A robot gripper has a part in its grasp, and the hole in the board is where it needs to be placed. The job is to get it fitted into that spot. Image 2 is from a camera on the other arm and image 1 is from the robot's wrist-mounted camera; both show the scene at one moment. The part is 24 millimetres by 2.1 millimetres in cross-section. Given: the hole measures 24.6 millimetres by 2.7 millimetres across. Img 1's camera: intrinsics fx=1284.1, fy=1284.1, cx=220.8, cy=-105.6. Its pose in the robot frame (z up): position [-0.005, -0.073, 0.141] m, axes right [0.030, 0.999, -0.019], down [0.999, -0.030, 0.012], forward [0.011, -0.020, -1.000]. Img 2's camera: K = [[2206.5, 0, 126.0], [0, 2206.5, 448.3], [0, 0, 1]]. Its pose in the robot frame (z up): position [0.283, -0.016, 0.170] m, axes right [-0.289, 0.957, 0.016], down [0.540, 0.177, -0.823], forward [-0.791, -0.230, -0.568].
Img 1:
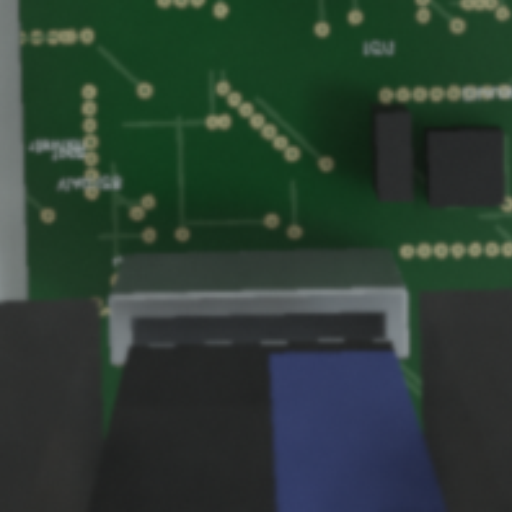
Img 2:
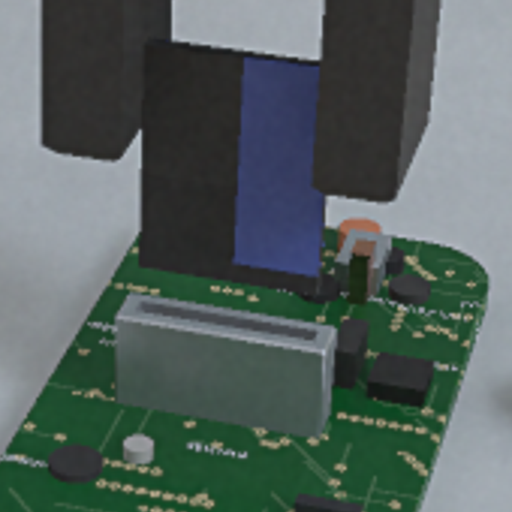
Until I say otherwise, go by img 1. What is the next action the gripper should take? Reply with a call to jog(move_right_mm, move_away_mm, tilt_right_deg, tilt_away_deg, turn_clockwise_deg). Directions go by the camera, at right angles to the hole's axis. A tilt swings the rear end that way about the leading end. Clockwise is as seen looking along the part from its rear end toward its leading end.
jog(-0.1, 0.0, 0, 0, 0)
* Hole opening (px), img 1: (258, 328)
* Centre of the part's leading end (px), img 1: (260, 353)
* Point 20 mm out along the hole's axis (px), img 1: (260, 414)
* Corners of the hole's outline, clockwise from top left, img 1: (130, 317), (386, 311), (386, 339), (131, 344)
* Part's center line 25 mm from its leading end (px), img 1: (264, 481)
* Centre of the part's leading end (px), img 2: (228, 278)
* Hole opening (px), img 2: (225, 320)
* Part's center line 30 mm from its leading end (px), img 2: (238, 67)
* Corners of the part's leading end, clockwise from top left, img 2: (143, 260), (319, 289), (316, 297), (138, 267)
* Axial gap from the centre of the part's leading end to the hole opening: 0.7 cm
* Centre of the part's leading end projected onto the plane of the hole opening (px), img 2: (226, 320)
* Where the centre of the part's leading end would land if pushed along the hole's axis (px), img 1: (259, 328)
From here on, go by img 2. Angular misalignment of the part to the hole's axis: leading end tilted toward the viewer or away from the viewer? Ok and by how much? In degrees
0°
